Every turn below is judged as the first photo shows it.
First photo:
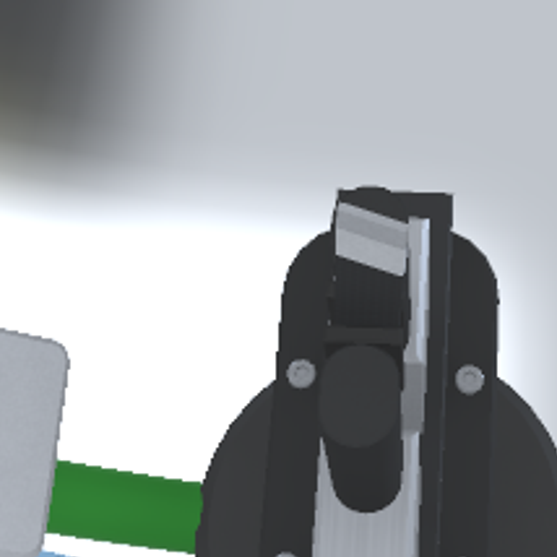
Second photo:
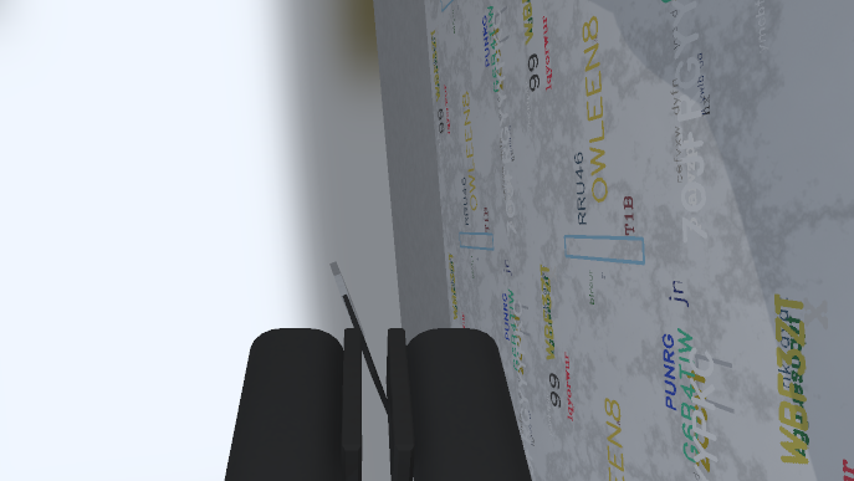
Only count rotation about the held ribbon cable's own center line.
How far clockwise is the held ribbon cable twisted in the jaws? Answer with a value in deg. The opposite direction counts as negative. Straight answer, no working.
17.9
